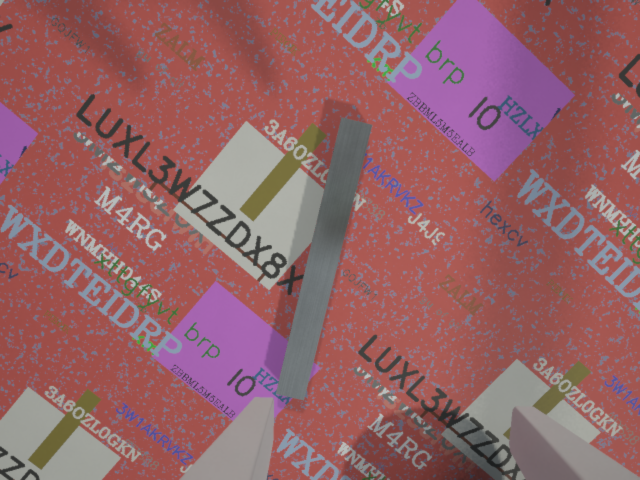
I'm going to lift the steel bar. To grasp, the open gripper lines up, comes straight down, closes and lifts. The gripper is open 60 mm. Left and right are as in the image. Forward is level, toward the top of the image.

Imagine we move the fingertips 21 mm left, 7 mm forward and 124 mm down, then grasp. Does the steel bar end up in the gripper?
No.
